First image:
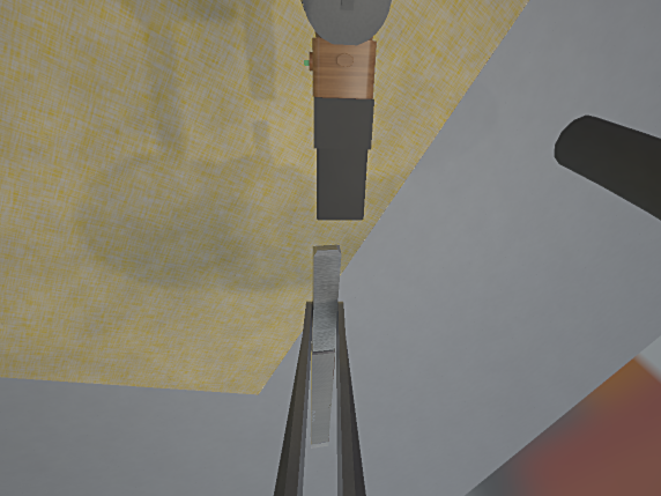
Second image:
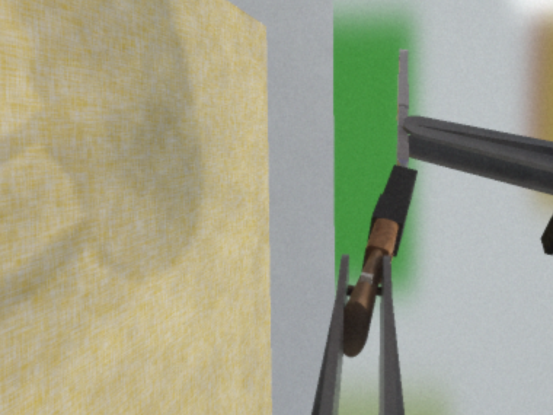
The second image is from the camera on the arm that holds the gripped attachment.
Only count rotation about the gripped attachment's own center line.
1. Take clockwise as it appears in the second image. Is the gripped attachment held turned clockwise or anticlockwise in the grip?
Clockwise
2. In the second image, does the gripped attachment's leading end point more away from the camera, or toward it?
Away
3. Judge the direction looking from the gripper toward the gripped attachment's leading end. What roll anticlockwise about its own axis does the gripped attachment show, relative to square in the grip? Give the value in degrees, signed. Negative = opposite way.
-5
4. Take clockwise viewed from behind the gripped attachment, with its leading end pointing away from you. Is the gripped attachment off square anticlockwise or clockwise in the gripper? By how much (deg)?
Clockwise, 5°
